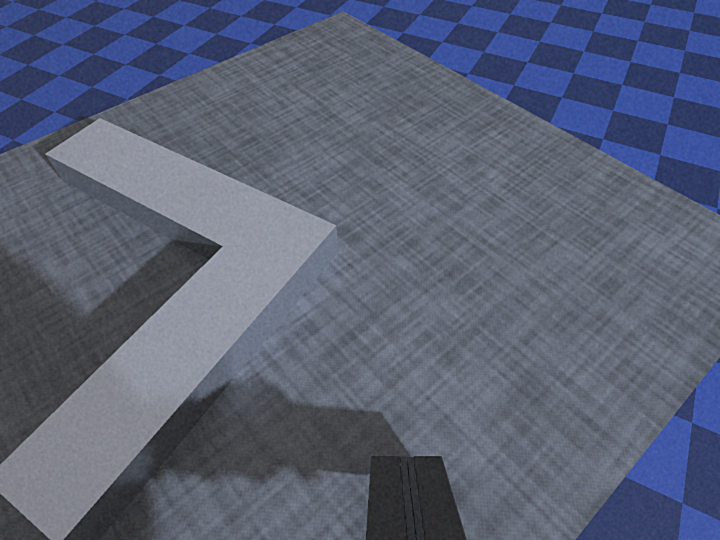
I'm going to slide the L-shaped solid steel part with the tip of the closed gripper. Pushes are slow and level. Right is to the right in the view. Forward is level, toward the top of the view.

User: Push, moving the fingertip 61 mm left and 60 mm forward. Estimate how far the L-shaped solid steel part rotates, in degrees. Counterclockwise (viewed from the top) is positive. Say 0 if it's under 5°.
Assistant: 0

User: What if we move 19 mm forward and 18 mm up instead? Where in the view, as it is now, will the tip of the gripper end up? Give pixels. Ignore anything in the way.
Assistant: [406, 379]

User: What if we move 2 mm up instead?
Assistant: [406, 470]

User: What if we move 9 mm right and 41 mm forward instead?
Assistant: [426, 339]
